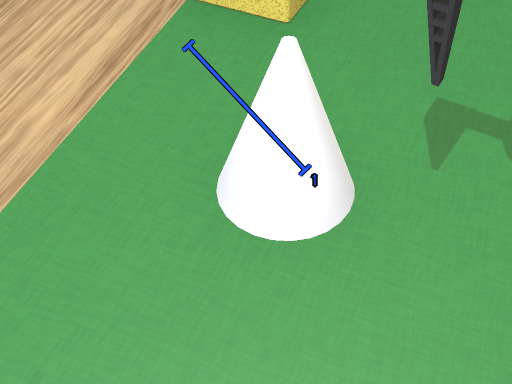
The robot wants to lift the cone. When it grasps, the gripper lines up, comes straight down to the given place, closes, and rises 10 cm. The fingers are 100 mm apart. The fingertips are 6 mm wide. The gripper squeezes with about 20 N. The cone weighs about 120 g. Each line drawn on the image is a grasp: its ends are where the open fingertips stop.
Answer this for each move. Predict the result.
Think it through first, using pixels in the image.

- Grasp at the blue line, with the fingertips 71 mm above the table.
Open fingertips: [188, 45] and [305, 170]
Way in: clear.
Between the pads: nothing. They close 13 mm to the side of it.
Answer: The fingers miss it, and close on air.
